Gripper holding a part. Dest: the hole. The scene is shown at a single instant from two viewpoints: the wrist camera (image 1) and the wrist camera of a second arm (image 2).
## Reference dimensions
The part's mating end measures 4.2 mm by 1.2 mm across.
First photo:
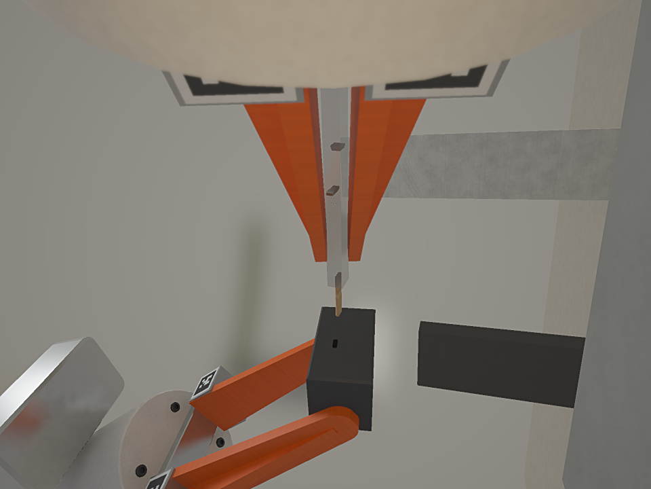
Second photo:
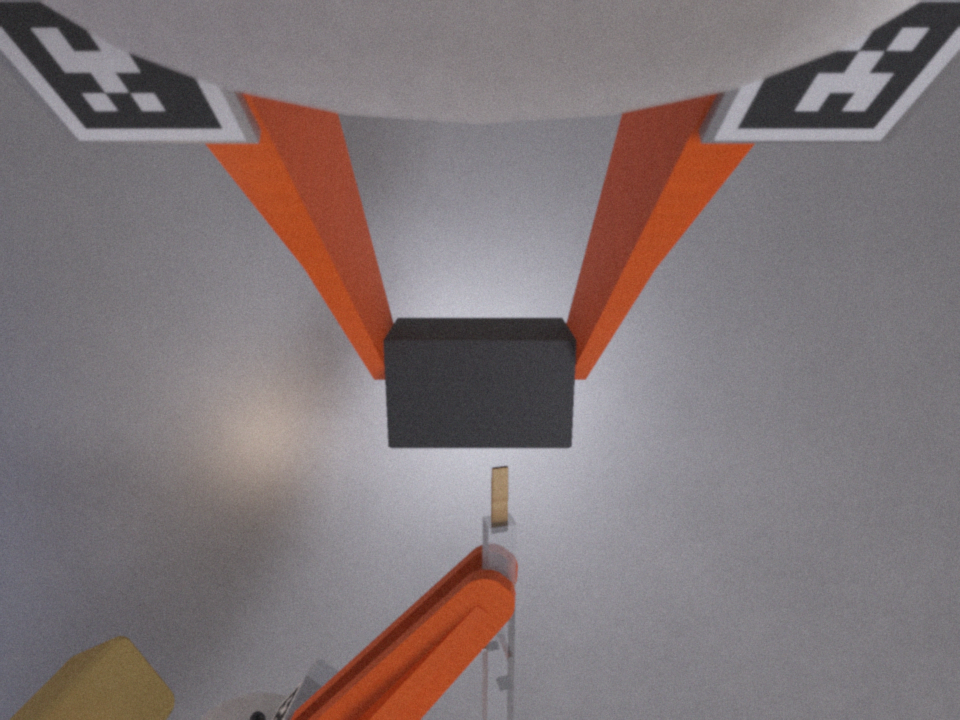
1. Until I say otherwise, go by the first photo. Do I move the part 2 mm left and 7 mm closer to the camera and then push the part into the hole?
Not yet. Twist the part 15° counterclockwise, as seen from its rear end. Then make that move, and slide it straight in.
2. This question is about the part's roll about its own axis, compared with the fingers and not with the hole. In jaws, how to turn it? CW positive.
-21°
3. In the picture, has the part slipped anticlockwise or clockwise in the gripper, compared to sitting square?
clockwise
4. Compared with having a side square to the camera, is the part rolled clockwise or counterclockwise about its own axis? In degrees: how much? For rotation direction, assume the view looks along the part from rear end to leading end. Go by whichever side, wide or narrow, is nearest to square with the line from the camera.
Hard to tell from this view: somewhere between 25° clockwise and 4° counterclockwise. A closer look or another angle would help.
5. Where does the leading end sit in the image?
(338,313)
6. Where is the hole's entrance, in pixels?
(335,343)
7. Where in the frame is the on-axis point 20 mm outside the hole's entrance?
(333,299)
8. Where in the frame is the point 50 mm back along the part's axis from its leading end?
(336,186)
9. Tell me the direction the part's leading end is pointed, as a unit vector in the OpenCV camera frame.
[0.03, 0.87, 0.49]
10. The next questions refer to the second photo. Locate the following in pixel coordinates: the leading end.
(500,467)
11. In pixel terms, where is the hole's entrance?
(468,435)
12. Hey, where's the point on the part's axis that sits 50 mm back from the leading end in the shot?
(498,645)
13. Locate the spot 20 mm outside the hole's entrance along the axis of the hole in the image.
(469,513)
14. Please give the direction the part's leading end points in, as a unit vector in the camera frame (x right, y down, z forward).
[0.00, -0.96, -0.28]
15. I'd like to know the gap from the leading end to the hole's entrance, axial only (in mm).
8 mm
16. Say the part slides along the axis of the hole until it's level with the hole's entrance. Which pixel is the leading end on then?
(500,433)
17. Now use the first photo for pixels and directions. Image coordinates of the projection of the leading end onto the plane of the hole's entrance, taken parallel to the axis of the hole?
(339,330)
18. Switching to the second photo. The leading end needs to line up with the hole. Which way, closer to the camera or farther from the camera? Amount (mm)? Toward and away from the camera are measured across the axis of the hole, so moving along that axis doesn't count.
Closer, 1 mm
